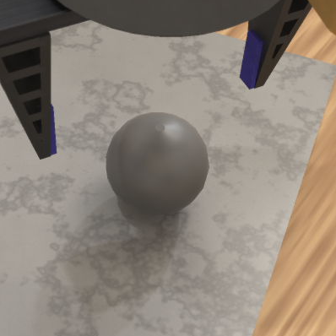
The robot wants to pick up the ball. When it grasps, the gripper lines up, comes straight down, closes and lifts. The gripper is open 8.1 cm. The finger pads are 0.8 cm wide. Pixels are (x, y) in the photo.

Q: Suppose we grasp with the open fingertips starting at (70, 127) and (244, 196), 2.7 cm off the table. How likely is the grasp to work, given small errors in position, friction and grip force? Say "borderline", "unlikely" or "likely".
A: borderline
